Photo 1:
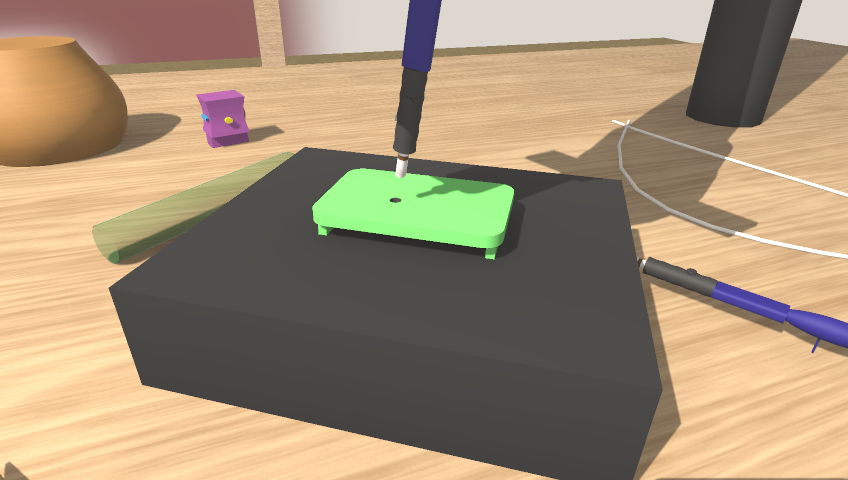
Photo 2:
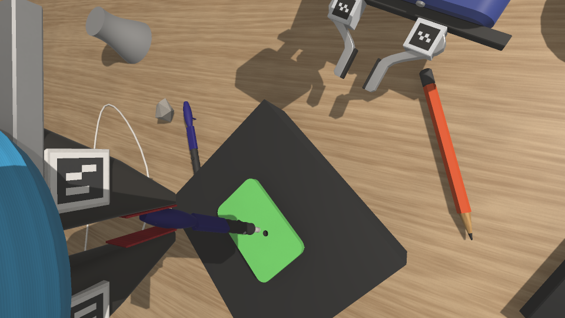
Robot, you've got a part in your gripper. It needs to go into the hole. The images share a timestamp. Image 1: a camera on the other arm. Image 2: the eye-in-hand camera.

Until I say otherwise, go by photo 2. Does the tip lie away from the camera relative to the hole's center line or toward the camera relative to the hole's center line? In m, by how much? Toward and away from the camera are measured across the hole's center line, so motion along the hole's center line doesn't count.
toward, 0.0014 m
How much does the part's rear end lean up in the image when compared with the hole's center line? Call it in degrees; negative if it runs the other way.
11
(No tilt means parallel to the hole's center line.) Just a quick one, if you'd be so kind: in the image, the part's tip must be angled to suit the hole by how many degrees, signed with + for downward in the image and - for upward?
-11°
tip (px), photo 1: (400, 175)
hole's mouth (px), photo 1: (395, 200)
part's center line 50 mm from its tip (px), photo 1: (423, 18)
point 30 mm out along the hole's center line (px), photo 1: (394, 115)
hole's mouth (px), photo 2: (265, 233)
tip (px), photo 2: (258, 229)
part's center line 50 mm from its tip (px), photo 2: (208, 223)
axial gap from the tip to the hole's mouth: 0.0107 m
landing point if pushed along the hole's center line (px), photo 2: (265, 227)
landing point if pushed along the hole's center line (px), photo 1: (400, 204)
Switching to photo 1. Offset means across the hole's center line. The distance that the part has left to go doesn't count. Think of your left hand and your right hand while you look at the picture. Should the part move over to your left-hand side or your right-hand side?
It should move over to the left-hand side.
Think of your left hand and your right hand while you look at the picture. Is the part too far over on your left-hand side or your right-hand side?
It's too far over on the right-hand side.
